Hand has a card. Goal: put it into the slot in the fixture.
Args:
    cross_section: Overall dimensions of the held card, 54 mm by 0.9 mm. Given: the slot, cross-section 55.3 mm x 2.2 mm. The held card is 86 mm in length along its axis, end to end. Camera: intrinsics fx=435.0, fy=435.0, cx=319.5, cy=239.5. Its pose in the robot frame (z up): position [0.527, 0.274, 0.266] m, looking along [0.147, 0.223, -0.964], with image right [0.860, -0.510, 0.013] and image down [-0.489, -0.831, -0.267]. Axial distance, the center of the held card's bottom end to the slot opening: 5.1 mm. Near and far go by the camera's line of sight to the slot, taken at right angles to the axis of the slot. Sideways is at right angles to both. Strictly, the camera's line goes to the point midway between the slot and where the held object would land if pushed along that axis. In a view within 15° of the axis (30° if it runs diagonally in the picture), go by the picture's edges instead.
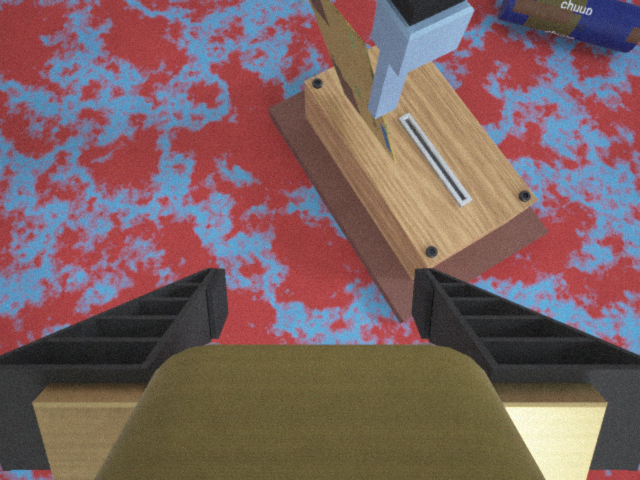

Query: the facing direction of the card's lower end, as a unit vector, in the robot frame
[0.23, -0.19, -0.95]
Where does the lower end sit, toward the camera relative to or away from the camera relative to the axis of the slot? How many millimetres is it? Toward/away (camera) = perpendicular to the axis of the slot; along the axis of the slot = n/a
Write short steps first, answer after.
Lower end at (369, 127), slot at (434, 157)
Gap along the axis ≈ 5.1 mm
Pushed straight in, it lands at (368, 131)
Its miss has a component of 0.8 px away from the camera
Scale that way ≈ 1.65 px/mm
Offset = 0.8 / 1.65 = 0.5 mm
Answer: Away, 0.5 mm
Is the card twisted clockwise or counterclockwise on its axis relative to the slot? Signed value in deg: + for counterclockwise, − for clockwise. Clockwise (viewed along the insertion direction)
-2
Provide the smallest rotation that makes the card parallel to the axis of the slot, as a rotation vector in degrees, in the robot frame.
[11, 13, 0]
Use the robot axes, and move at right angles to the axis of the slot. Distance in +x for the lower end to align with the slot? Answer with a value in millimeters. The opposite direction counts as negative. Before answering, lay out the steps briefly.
Move right ≈ 38.6 mm, along [0.60, -0.80, 0.00]
Move away from the camera ≈ -0.5 mm, along [0.80, 0.60, 0.00]
x: 38.6 × 0.6 + -0.5 × 0.8 = 22.8 mm
Answer: +22.8
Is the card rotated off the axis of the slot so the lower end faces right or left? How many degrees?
Right, 17 degrees
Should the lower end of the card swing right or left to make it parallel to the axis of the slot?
Left
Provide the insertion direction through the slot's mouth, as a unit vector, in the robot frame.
[0.00, 0.00, -1.00]
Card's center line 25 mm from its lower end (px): (360, 99)
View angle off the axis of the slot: 30 degrees
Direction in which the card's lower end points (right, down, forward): [0.28, 0.30, 0.91]
